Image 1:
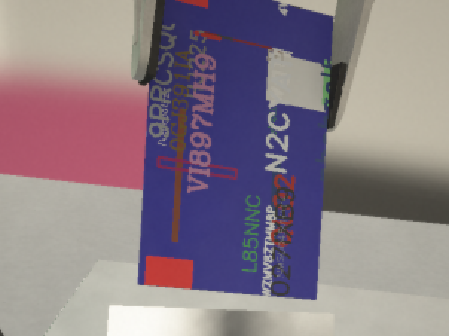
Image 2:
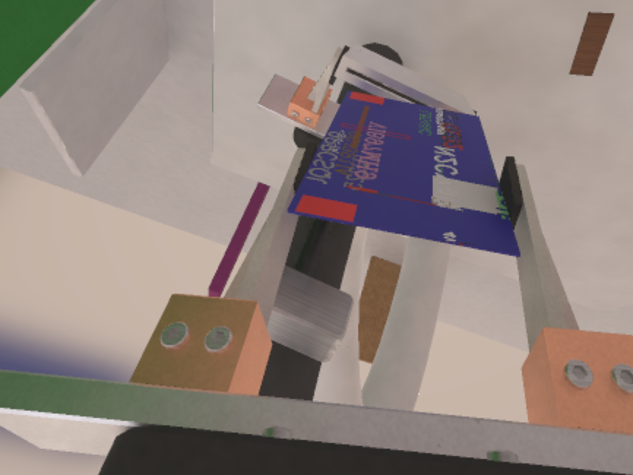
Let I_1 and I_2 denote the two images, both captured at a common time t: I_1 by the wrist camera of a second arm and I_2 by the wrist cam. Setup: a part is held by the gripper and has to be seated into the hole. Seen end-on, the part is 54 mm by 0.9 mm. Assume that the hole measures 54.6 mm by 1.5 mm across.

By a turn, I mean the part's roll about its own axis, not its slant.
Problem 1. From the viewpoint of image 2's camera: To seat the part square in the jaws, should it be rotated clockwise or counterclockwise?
Counterclockwise
